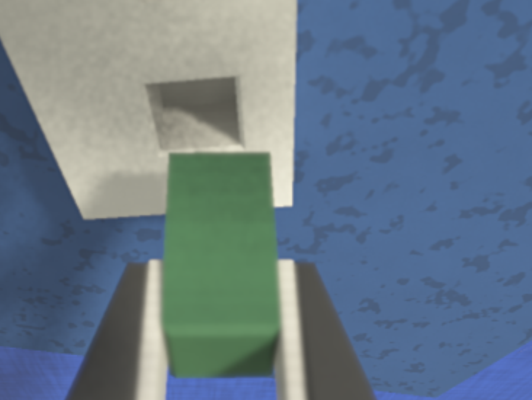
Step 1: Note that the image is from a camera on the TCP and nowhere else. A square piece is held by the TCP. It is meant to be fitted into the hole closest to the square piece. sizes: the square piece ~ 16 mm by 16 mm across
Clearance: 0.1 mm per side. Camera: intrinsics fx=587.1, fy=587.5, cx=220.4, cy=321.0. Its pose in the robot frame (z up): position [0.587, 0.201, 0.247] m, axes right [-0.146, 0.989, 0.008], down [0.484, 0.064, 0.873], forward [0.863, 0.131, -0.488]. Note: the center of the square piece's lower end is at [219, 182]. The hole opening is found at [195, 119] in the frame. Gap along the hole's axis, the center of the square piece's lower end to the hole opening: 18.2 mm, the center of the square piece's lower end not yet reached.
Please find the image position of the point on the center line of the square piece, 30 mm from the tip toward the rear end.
[221, 339]
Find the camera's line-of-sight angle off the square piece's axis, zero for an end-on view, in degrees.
47 degrees
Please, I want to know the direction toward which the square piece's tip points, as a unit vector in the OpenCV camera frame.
[-0.01, -0.87, 0.49]
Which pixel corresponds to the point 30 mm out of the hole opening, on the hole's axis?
[192, 248]
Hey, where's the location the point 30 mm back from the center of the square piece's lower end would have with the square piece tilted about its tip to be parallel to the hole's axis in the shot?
[221, 339]
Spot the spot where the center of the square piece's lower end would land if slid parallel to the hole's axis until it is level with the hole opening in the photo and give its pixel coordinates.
[218, 107]
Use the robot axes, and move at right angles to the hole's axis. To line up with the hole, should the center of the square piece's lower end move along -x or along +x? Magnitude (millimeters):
+x, 3.4 mm
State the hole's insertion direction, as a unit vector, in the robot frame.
[0.00, 0.00, -1.00]
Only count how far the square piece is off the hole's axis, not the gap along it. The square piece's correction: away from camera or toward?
Away from the camera.
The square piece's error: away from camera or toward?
Toward the camera.
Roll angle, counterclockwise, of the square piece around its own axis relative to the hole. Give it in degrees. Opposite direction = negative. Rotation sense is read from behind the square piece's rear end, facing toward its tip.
-5
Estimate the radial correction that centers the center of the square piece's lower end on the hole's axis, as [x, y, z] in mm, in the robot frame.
[3.4, -4.0, 0.0]
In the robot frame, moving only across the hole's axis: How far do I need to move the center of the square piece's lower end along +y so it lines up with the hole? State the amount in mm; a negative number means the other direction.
-4.0
